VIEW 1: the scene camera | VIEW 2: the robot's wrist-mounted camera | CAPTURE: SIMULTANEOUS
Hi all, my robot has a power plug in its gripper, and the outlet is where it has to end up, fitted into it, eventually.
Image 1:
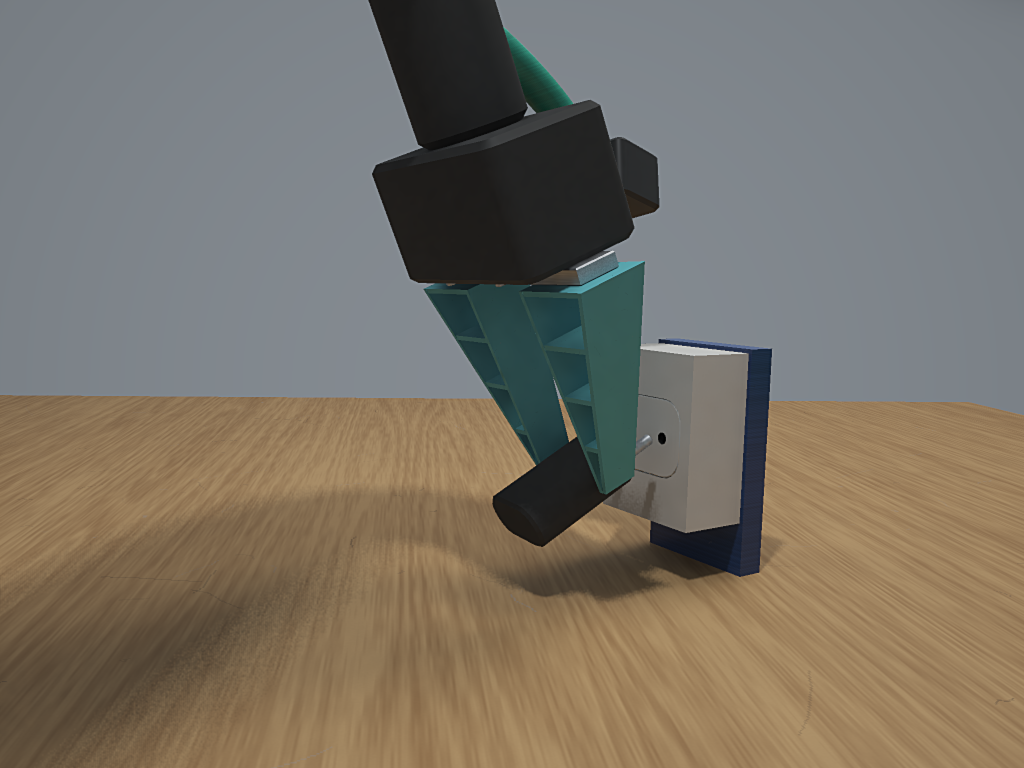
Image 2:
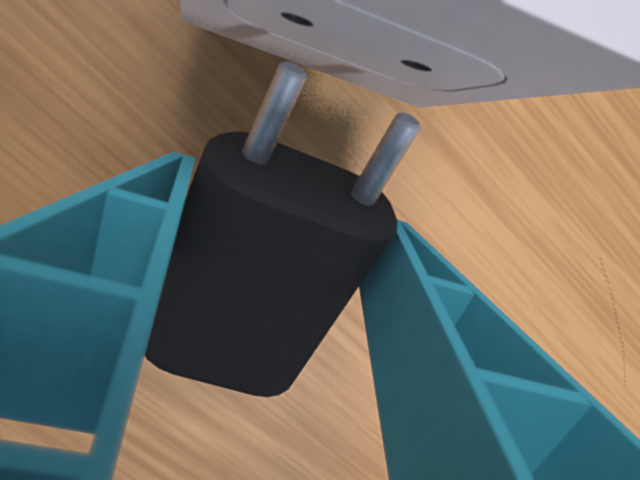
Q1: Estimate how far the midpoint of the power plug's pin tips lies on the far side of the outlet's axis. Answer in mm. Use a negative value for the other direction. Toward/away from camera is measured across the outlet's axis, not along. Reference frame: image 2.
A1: -0.4
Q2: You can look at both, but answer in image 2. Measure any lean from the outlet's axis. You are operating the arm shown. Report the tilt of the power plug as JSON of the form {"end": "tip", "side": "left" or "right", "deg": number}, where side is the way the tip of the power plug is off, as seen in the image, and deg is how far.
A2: {"end": "tip", "side": "right", "deg": 10.0}
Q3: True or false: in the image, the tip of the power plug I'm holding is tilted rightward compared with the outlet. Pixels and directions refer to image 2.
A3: True
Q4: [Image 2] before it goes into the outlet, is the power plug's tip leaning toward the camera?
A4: yes
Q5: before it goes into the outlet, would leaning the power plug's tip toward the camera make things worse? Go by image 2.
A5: yes
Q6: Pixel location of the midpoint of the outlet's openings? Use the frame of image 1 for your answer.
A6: (646, 434)
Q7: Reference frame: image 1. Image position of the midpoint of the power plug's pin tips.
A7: (635, 434)
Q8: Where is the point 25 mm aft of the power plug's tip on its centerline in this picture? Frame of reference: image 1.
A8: (588, 468)
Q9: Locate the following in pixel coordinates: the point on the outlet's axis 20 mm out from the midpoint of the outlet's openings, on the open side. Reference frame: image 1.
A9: (607, 438)
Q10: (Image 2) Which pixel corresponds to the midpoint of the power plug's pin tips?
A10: (354, 94)
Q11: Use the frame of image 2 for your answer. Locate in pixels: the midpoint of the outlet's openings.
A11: (358, 43)
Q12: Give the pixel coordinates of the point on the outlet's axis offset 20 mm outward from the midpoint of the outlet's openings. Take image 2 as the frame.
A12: (317, 175)
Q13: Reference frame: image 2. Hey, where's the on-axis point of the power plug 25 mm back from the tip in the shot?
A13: (287, 220)
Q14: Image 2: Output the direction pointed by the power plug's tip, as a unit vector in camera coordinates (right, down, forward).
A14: [0.42, -0.71, -0.56]
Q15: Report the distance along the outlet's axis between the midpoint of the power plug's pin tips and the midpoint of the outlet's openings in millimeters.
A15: 7.1 mm
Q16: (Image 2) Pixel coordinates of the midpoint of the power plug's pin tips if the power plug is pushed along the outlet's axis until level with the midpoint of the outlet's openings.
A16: (369, 46)
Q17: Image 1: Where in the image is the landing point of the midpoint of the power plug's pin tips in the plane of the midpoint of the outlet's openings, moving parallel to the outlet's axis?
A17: (648, 433)
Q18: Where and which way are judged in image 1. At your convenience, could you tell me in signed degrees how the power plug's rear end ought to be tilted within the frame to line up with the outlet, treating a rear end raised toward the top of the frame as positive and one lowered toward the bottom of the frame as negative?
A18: +27.3°
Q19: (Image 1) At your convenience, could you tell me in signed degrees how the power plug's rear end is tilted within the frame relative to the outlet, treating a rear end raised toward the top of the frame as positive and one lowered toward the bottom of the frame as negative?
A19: -27.3°
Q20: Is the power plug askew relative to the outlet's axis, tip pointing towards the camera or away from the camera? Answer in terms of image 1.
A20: Towards
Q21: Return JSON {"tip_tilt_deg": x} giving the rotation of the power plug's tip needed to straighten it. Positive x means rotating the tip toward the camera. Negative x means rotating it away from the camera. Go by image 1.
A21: {"tip_tilt_deg": -10.7}
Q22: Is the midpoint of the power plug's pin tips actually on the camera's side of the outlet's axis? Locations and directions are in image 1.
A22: Yes
